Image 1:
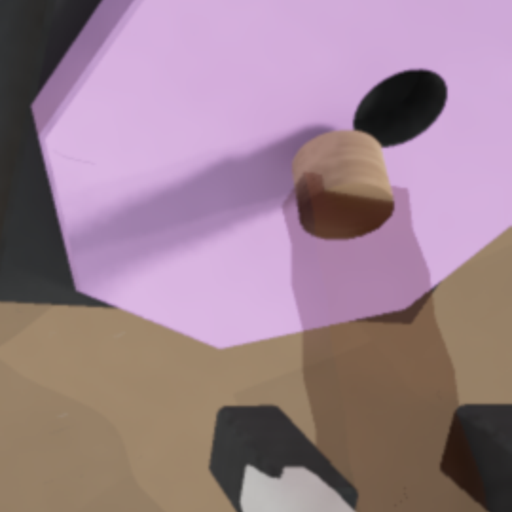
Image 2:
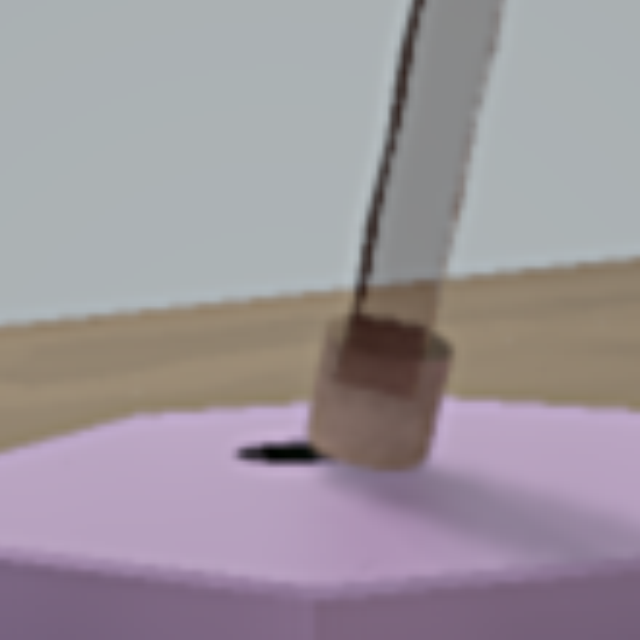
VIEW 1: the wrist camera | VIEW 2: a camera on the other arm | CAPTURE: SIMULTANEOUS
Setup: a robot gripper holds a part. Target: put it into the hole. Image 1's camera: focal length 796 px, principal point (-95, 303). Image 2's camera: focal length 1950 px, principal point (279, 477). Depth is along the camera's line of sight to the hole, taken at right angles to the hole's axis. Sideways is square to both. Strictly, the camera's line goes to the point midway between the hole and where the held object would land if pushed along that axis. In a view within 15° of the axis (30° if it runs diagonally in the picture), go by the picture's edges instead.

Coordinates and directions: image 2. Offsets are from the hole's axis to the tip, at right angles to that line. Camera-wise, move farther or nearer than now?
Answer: Farther

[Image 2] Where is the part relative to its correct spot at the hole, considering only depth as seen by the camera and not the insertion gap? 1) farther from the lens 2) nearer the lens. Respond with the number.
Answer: 2

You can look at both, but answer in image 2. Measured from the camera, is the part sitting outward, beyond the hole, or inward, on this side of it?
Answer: Inward

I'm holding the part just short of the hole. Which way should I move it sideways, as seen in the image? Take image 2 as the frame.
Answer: Left.

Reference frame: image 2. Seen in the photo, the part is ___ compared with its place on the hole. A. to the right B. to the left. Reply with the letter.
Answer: A

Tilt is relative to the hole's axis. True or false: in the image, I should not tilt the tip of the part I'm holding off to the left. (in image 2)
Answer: True

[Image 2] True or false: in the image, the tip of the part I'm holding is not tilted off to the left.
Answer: False

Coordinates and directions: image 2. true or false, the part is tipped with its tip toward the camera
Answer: false

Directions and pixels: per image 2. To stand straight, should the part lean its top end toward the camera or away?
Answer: away

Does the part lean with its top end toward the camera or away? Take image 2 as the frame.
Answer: toward
